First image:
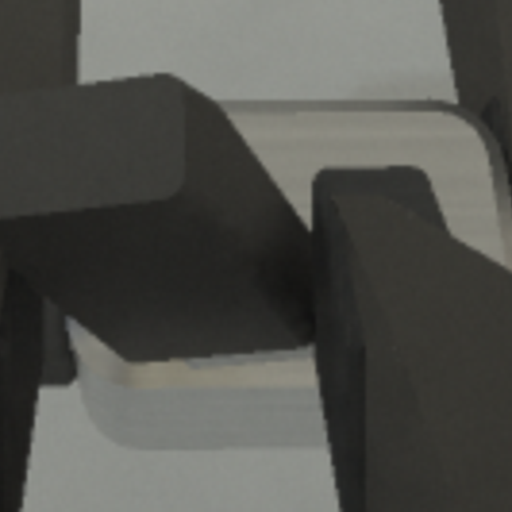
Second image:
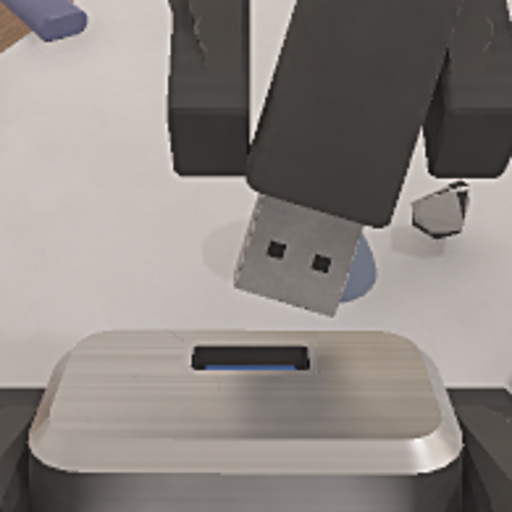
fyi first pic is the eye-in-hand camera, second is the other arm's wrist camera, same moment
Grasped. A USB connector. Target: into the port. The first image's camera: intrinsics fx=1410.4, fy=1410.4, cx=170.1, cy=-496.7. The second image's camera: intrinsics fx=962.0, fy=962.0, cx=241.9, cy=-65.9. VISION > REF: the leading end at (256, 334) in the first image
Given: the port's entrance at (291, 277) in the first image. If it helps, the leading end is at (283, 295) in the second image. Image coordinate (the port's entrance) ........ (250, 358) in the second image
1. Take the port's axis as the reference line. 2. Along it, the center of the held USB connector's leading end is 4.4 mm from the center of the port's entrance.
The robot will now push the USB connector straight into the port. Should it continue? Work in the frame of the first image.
No. Tilt the USB connector's tail end 17° right, pivoting on its leading end. Shift the USB connector 0.0037 m right and 0.0058 m up in the image. Then guide it straight in.

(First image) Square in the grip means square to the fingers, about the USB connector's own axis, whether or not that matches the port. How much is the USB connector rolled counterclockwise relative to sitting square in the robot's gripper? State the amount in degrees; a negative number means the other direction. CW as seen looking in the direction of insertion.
0
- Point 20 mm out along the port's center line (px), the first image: (305, 201)
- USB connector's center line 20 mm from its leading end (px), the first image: (189, 265)
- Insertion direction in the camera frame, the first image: [0.00, 0.70, 0.71]
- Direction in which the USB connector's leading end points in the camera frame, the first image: [0.30, 0.67, 0.68]
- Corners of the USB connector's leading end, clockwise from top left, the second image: (233, 271), (331, 301), (334, 319), (232, 288)
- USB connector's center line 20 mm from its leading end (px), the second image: (335, 131)
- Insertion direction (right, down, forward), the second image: [0.00, 1.00, 0.07]
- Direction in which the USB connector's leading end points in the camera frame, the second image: [-0.29, 0.95, 0.08]
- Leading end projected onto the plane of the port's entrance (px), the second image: (283, 332)
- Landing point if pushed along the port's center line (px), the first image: (254, 348)
